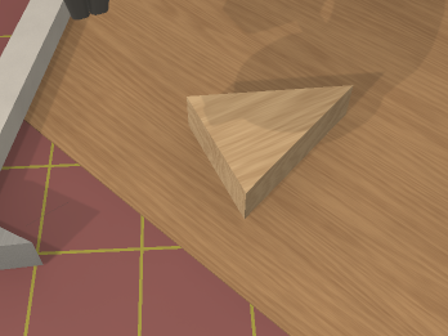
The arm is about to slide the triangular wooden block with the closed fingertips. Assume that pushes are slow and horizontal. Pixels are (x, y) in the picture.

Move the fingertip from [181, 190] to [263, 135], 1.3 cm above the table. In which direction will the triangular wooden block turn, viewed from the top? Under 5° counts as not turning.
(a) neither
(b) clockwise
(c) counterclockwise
a
